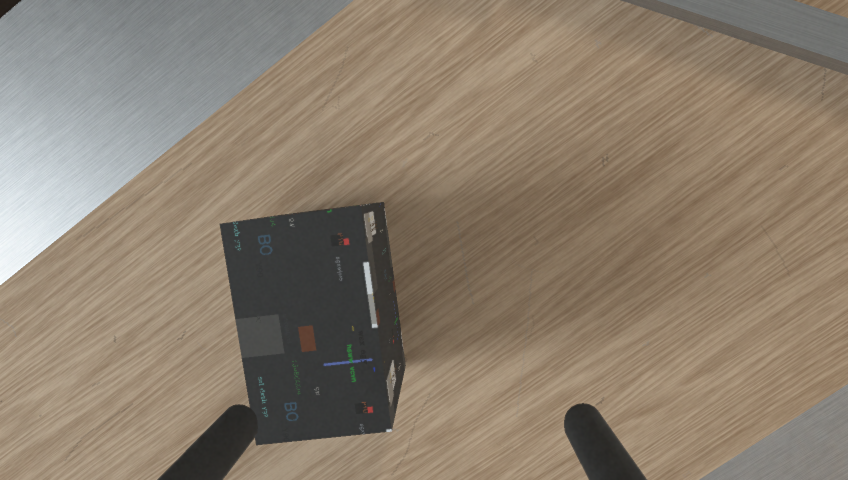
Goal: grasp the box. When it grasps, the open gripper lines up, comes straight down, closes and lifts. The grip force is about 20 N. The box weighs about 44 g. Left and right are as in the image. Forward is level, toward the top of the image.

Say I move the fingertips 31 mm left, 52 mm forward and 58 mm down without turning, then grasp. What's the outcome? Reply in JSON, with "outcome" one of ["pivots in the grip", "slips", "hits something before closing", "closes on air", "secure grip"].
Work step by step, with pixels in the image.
Open fingertips: (229, 219) and (444, 216)
Their height above the table: 19 mm
Way in: clear.
The fingers overlap it by 39 mm from their tips.
Width at the pads: 43 mm
Once gripped, the pads press on it head-on.
Weight: about 44 g
Center of mass: (328, 306), 33 mm horizontally from the middle of where it's gripped
The pads can hold that.
Answer: {"outcome": "secure grip"}

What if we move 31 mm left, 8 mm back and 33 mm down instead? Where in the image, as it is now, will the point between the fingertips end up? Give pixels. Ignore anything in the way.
(325, 398)

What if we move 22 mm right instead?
(491, 424)
